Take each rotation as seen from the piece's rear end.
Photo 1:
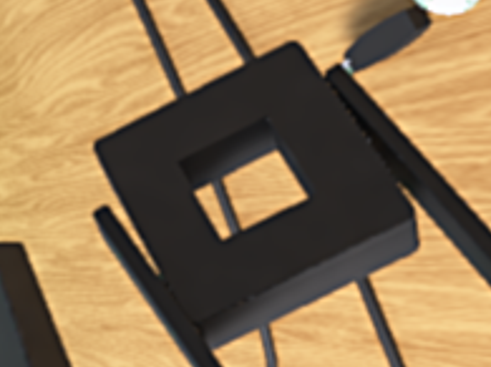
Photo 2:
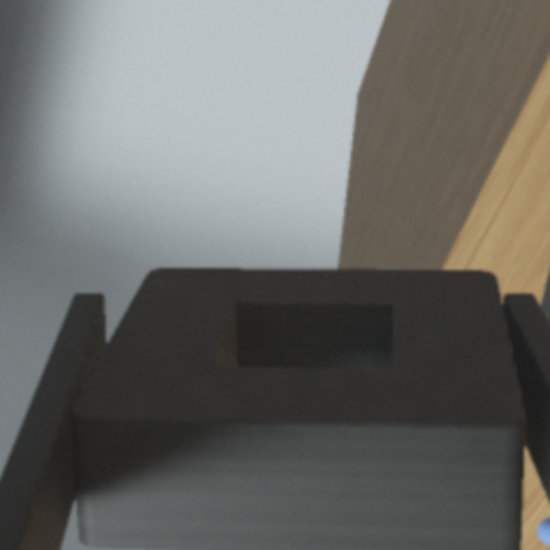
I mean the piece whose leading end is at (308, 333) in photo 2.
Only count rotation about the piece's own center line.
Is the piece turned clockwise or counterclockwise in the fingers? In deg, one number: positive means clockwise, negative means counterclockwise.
-6
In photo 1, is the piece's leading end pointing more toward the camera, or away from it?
Toward
